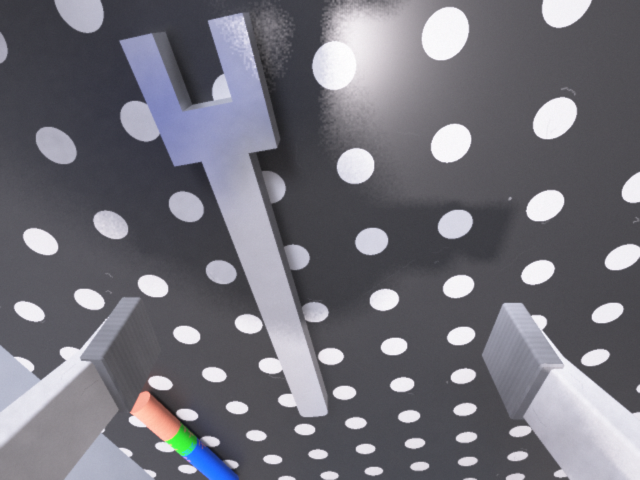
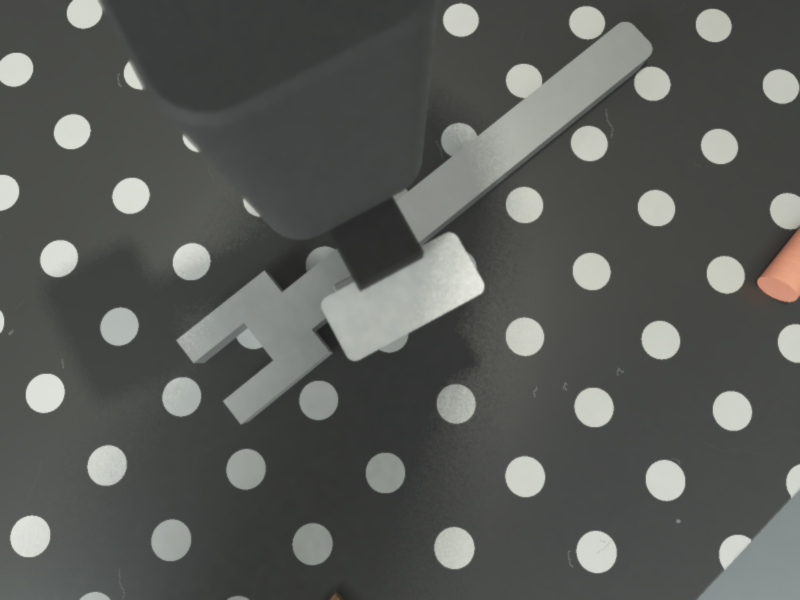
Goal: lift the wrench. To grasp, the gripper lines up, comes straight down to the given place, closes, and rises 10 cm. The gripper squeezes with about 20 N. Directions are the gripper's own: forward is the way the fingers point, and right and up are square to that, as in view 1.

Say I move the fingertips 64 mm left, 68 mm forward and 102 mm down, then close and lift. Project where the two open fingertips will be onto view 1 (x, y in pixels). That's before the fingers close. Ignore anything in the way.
(138, 353) and (305, 356)

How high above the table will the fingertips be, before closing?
4 mm

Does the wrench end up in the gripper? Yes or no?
No
